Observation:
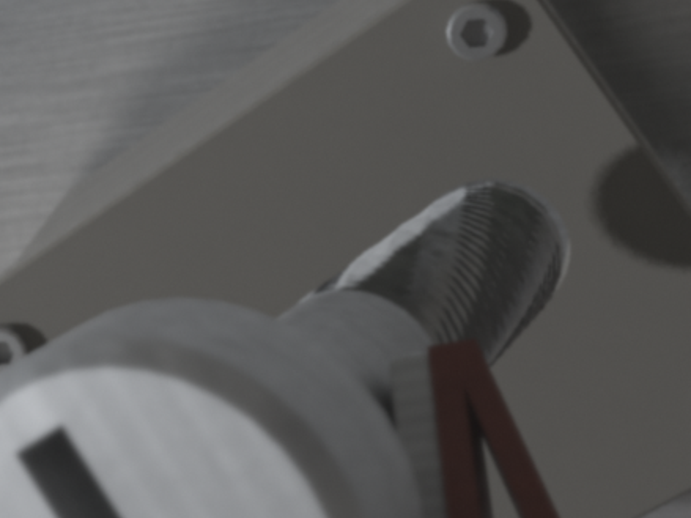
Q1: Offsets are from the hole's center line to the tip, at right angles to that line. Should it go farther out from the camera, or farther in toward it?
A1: Farther out from the camera, 2.8 mm.
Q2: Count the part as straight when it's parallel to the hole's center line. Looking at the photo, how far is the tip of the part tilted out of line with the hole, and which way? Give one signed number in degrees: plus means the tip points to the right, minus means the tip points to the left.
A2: 12°
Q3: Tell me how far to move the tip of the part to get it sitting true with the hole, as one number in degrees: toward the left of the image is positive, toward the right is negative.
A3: 12°
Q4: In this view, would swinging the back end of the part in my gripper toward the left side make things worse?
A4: Yes
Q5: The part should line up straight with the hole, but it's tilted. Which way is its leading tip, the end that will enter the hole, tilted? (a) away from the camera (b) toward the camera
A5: a
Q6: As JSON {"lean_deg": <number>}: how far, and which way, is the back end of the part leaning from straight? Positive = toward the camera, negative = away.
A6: {"lean_deg": 6}
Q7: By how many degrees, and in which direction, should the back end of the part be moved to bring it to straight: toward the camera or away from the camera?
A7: 6°, away from the camera
